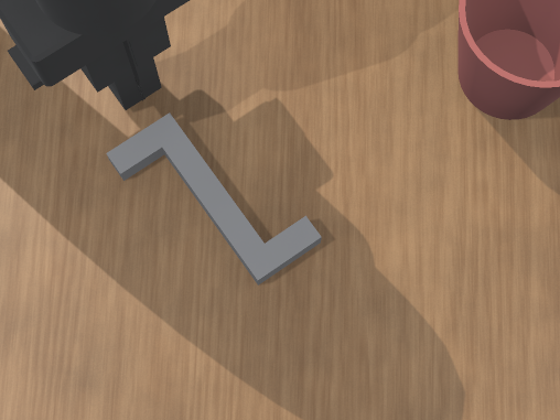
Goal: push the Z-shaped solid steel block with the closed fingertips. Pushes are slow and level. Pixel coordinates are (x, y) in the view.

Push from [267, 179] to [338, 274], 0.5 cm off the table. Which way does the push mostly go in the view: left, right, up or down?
down

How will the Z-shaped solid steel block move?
It slides, and turns clockwise by about 10° (seen from above).
